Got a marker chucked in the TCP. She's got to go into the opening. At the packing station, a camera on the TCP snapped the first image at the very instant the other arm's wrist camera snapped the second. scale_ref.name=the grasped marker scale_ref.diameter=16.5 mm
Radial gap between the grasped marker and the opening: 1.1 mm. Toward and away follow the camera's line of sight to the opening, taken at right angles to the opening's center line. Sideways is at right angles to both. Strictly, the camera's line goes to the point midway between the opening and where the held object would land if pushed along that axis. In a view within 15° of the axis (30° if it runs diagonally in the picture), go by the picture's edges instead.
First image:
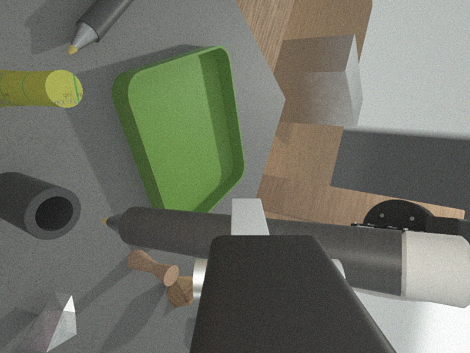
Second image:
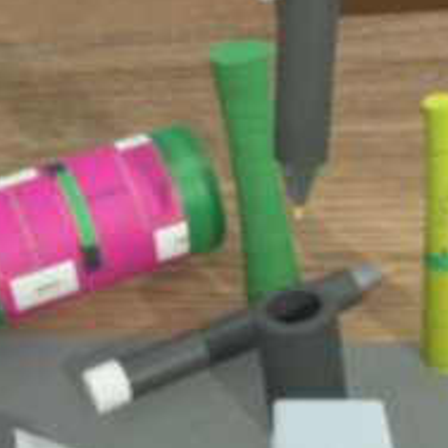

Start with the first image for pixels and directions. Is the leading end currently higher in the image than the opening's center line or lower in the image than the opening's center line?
higher
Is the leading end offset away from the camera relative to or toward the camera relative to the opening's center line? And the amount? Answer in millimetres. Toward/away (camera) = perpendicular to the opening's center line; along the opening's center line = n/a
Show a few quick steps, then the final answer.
The first image: leading end at [103, 220], opening at [55, 213]
The second image: leading end at [297, 218], opening at [294, 306]
Let g be the gap along the axis, d the offset away from the first image's camera, and s the offset downward in the first image
s ≈ -5.7 mm
In the first image it looks 18.9 mm out along the axis: 0.51 g + 0.86 d + 0.03 s = 18.9
In the second image it looks 26.4 mm out along the axis: 0.82 g - 0.52 d + 0.23 s = 26.4
Solving: g = 34.8 mm, d = 1.6 mm
Answer: away, 1.6 mm
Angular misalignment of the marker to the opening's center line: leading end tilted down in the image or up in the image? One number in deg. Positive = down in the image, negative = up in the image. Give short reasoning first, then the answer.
Leading end at [103, 220]
50 mm back along its center line: [186, 232]
If it were straight, that would be at [183, 252]
The difference has a component of 19.8 px up in the image
At about 2.72 px/mm, that's 19.8 / 2.72 = 7.3 mm
Its rear end leans asin(7.3 / 50) = 8° that way, so its leading end points down in the image
Answer: 8
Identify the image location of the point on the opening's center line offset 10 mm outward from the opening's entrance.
[65, 218]
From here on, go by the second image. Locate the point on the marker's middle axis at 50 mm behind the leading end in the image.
[305, 61]
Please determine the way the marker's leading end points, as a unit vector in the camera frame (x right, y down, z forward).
[-0.04, 0.83, 0.56]
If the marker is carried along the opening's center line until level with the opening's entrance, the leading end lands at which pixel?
[309, 311]
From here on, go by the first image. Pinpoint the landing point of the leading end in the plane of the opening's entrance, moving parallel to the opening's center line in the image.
[63, 205]
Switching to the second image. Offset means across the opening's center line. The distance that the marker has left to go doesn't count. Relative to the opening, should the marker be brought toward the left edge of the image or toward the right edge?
It should be brought toward the left edge.
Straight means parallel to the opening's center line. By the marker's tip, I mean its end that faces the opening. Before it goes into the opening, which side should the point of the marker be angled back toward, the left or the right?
It should be angled back toward the right.
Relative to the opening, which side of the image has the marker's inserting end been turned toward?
Left
